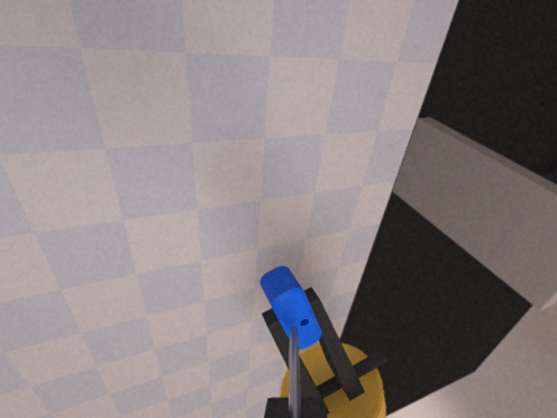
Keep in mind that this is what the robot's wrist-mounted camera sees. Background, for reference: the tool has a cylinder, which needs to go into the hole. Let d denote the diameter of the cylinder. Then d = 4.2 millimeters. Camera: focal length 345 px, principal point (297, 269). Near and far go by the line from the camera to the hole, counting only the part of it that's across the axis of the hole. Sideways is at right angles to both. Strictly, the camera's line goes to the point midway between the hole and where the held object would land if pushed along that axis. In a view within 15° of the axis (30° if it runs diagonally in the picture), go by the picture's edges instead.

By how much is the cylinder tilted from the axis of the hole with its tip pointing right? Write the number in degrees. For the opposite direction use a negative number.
13
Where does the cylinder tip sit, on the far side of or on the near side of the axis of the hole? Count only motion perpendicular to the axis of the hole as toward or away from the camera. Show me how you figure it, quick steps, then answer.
Tip at (293, 330), hole at (304, 322)
Gap along the axis ≈ 4.3 mm
Pushed straight in, it lands at (290, 324)
Its miss has a component of 5.1 px to the near side
Scale that way ≈ 1.39 px/mm
Offset = 5.1 / 1.39 = 3.7 mm
Answer: Near side
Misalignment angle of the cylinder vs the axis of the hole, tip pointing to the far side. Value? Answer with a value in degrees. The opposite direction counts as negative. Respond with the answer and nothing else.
22
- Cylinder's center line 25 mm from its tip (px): (294, 362)
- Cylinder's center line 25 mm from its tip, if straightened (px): (315, 371)
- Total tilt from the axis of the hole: 25°
